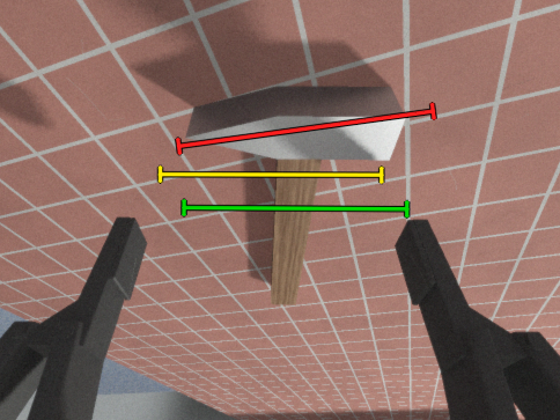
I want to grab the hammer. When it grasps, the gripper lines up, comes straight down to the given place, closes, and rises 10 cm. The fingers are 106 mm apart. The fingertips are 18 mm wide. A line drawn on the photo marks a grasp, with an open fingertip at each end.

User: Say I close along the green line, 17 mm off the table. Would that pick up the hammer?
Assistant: No.
